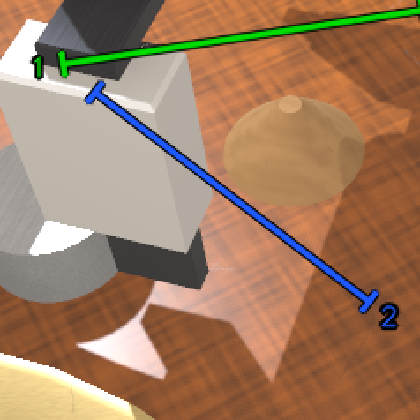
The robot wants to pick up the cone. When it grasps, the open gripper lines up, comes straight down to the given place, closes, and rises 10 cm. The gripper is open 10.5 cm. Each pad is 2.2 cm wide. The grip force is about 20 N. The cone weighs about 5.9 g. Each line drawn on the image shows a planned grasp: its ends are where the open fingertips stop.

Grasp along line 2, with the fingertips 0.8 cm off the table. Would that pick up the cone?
No.
